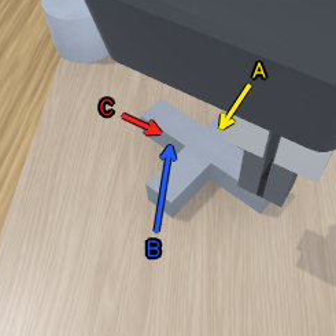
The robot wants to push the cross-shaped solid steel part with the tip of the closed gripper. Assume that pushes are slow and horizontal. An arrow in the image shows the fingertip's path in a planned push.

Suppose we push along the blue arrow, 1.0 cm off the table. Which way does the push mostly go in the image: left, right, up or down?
up

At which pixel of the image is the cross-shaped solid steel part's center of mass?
(207, 153)

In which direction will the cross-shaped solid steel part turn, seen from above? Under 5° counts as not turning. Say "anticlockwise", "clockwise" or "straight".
clockwise
